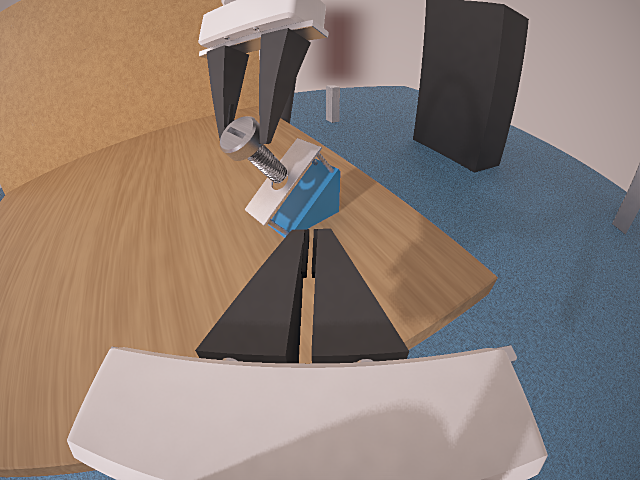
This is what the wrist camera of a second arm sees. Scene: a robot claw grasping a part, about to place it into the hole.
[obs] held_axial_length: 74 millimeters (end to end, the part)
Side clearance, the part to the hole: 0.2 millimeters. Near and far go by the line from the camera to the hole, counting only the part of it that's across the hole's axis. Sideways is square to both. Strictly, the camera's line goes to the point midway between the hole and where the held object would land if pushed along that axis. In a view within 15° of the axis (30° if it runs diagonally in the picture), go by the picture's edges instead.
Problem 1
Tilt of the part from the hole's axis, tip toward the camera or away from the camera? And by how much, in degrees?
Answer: Away, 4.8 degrees
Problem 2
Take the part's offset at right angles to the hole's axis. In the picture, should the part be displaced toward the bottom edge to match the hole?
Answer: Yes
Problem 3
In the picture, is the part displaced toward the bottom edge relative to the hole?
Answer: No
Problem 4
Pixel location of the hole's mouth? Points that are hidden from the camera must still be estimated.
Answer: (279, 181)
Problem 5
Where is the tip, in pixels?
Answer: (279, 175)
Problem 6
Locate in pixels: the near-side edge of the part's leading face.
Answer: (284, 179)
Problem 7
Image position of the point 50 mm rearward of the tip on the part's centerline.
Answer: (251, 148)
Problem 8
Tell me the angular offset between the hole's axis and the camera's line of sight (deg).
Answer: 48.4 degrees
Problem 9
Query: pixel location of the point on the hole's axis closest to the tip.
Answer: (278, 180)
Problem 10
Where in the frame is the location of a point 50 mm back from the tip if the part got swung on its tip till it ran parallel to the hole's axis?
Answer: (248, 147)
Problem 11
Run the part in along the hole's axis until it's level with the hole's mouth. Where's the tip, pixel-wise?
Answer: (280, 176)
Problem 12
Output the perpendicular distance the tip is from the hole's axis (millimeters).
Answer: 5.8 mm
